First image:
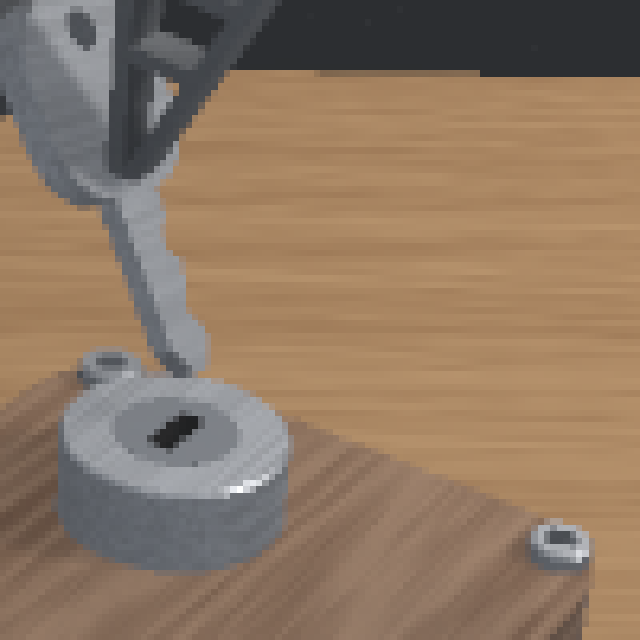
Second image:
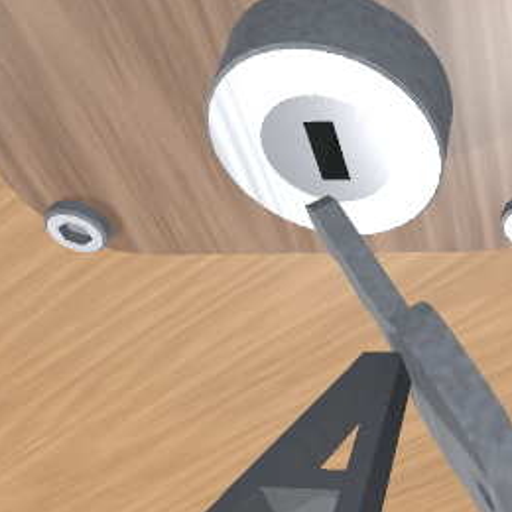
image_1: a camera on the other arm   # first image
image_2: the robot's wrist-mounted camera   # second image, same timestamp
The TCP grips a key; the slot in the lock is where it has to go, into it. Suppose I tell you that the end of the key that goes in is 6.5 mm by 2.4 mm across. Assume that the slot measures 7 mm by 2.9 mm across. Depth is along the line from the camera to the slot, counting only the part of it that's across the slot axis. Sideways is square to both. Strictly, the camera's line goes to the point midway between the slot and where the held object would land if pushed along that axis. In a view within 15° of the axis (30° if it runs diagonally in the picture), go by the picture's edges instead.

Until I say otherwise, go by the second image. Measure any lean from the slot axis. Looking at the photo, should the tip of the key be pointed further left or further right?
It should be pointed further right.
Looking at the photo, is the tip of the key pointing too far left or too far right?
It's pointing too far left.
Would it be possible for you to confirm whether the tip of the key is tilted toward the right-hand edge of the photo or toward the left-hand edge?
It is tilted toward the left-hand edge.
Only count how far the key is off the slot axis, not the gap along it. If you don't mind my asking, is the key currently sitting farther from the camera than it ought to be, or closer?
farther
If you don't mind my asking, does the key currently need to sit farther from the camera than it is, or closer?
closer
